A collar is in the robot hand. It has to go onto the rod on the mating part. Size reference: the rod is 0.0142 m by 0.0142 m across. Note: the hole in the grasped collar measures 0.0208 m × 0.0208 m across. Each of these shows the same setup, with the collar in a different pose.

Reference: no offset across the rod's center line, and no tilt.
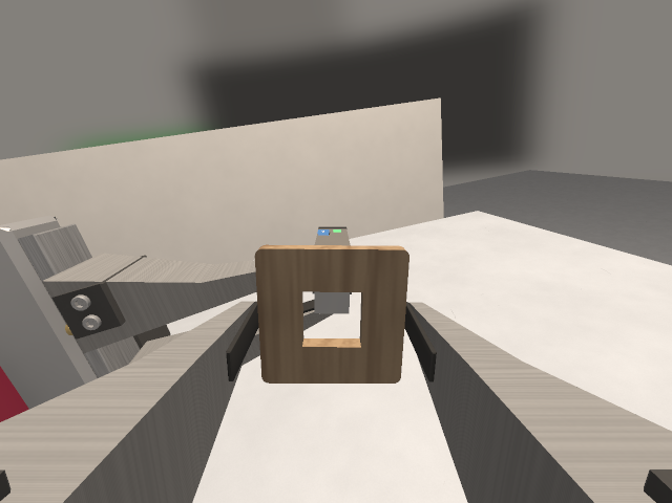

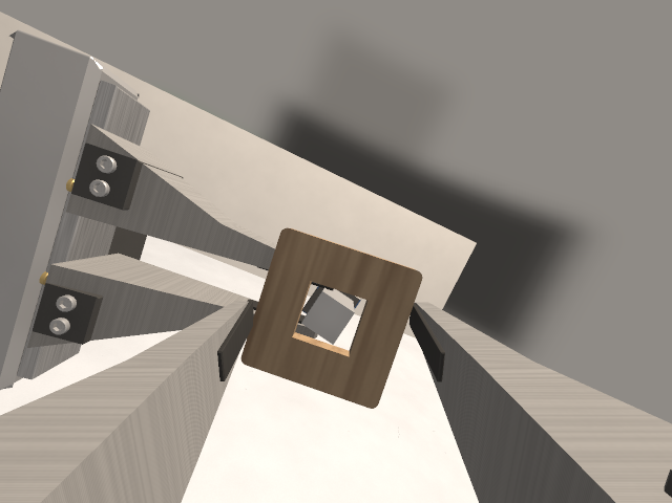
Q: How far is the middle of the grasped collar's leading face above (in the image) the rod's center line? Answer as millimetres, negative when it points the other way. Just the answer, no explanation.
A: 2
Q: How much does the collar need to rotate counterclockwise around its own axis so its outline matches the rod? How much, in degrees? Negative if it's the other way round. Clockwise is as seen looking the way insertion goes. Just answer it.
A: -15
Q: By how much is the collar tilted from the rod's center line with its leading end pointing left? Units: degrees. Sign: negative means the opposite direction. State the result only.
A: -1
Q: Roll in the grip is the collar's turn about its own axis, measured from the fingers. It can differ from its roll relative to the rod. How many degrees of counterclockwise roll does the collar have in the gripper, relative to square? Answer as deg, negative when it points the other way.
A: -18
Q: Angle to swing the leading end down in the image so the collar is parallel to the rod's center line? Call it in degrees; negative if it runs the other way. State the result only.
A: 3
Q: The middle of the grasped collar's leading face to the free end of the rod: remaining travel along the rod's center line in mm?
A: Hard to tell from nearly end-on: roughly 0 to 4 mm. A side view would settle it.

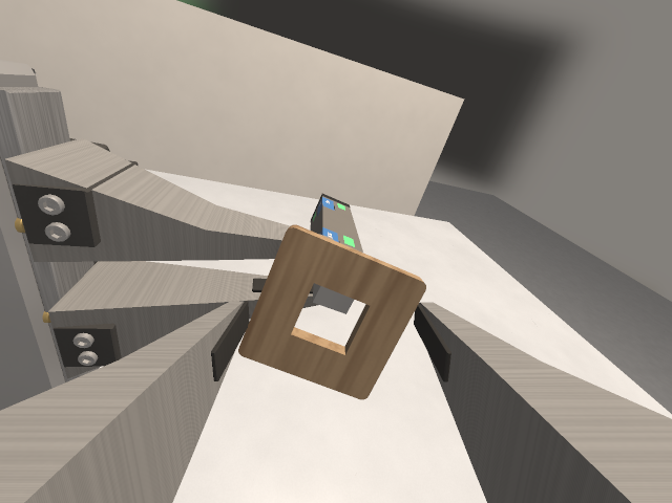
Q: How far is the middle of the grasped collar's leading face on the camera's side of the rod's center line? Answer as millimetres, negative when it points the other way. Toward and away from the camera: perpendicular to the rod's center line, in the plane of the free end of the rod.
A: -4
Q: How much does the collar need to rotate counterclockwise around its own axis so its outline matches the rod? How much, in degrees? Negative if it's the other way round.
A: -1
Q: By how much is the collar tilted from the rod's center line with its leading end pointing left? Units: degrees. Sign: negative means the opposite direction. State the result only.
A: -1
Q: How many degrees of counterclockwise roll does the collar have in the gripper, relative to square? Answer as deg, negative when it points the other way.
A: -23
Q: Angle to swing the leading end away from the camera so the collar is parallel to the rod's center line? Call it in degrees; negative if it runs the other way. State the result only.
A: -9
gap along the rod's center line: 7 mm

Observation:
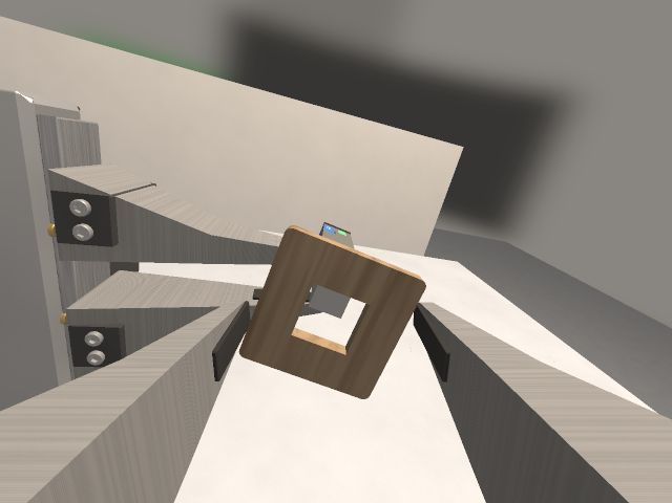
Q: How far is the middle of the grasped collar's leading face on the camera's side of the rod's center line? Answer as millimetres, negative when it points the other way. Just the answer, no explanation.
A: -1
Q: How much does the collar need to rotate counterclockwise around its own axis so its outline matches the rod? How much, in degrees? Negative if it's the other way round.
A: 0
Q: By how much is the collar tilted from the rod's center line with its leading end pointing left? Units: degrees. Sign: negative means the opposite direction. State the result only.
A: 0
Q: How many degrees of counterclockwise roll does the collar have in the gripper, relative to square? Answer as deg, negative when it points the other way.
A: -22
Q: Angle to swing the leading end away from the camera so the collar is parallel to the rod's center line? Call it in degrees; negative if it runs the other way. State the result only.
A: 0
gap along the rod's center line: 12 mm

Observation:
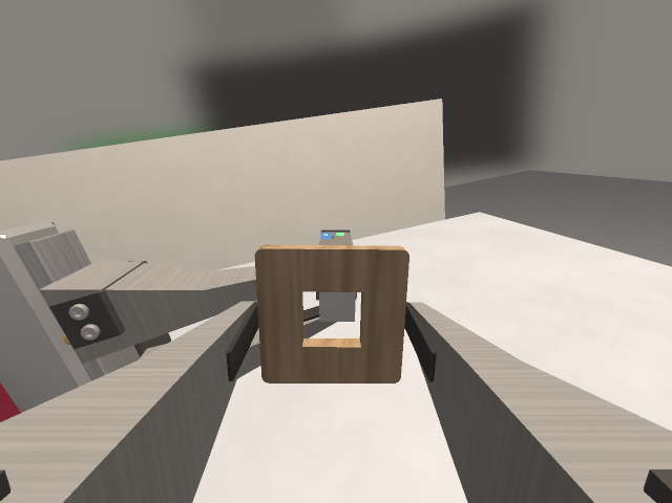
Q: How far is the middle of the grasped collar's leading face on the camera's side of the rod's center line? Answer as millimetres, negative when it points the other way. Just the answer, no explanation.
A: 2
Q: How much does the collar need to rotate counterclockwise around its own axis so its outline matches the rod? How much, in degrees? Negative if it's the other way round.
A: 0
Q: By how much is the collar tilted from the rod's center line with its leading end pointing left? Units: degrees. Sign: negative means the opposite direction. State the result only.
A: 0
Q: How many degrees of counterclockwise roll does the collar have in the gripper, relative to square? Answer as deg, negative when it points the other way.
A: 0
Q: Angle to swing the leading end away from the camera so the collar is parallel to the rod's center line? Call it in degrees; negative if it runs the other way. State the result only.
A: 0
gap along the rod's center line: 10 mm

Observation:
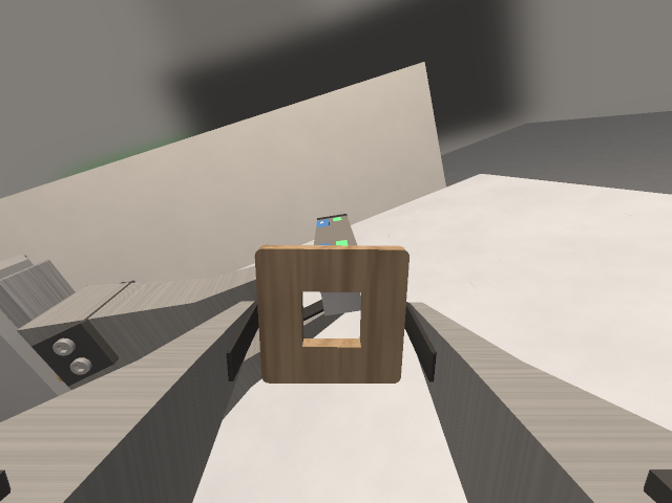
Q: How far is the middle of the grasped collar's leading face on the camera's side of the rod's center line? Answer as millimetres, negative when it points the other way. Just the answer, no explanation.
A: -6
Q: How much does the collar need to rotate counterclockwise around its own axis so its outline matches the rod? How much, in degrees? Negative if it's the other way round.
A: 9
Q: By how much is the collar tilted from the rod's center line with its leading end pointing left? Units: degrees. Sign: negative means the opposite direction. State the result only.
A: -1
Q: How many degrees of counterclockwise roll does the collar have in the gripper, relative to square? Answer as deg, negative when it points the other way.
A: 0
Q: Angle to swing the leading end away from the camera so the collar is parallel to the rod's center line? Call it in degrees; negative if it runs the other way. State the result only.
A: -2
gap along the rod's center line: 2 mm

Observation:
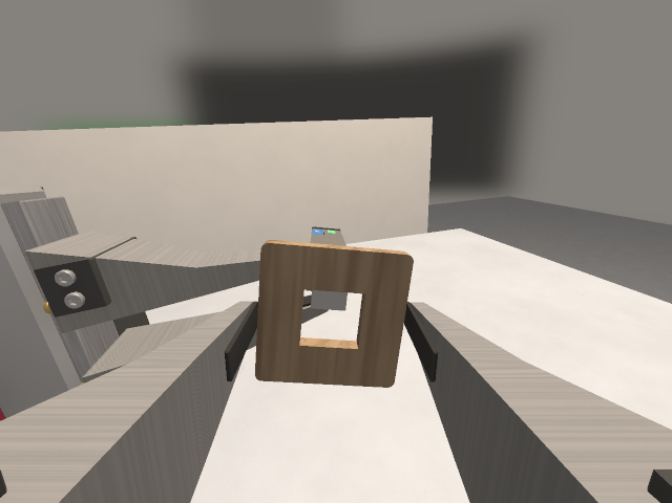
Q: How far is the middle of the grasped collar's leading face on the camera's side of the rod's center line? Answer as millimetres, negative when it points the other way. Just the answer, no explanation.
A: -3
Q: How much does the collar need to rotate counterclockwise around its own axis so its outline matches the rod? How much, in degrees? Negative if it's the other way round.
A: 0
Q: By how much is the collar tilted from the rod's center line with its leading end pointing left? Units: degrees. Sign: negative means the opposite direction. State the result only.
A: 0
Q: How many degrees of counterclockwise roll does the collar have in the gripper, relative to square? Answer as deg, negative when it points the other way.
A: -5
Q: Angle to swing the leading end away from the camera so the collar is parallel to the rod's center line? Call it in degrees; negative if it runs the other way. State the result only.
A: 0
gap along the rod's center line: 13 mm

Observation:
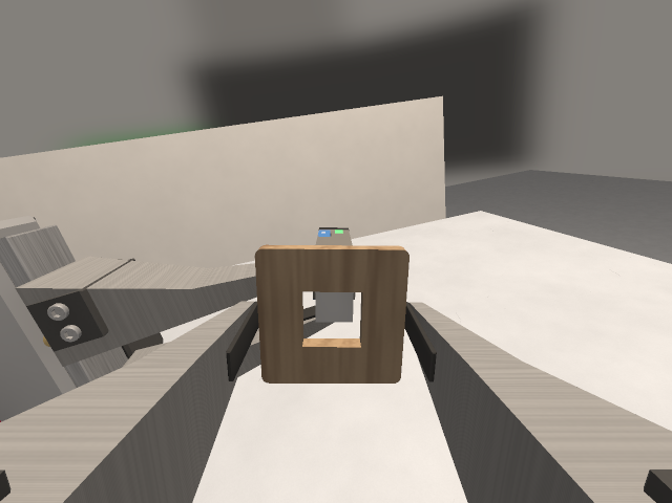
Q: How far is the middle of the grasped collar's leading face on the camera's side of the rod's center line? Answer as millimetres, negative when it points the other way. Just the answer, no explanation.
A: -1
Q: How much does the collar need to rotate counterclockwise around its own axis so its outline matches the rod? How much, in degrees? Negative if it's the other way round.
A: 0
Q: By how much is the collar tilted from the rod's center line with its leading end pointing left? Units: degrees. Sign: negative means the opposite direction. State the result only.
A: 0
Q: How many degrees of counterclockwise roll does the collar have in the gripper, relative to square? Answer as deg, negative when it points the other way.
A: 0
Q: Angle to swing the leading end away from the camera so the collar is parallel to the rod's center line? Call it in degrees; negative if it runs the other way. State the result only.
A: 0
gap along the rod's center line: 4 mm
